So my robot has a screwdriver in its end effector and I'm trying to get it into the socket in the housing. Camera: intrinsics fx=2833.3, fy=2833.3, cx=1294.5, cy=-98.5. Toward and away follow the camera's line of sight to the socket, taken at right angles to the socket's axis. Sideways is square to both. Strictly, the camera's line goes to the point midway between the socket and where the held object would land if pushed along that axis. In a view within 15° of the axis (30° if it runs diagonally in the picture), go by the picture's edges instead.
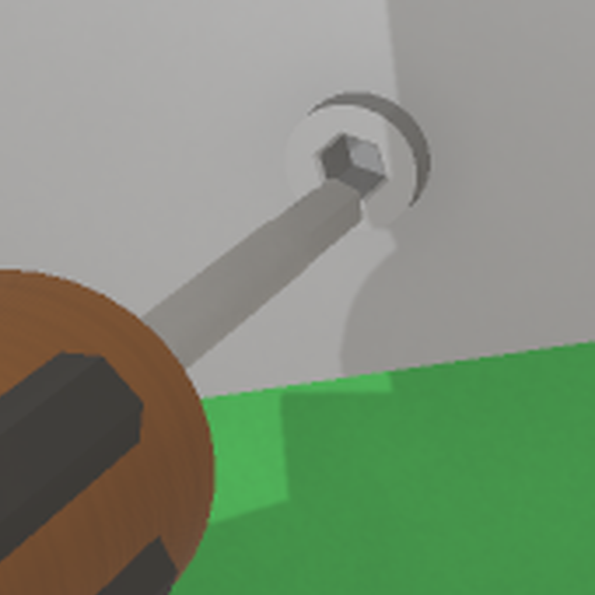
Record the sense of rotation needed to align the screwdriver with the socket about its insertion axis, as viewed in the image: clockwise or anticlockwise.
anticlockwise
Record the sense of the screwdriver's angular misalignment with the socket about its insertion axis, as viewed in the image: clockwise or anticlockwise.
clockwise
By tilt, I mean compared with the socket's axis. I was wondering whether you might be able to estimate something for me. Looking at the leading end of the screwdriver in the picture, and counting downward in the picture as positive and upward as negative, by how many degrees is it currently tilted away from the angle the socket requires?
+2°
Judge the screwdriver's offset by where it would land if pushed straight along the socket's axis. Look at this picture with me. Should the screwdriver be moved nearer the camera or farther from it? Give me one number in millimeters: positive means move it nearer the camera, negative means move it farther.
-1.9 mm
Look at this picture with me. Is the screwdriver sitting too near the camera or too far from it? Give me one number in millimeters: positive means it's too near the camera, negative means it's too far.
+1.9 mm
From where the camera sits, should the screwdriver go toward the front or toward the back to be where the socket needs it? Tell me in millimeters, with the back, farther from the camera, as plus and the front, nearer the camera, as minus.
+1.9 mm
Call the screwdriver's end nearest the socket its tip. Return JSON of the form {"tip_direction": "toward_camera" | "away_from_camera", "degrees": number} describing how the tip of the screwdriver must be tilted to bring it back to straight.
{"tip_direction": "toward_camera", "degrees": 8}
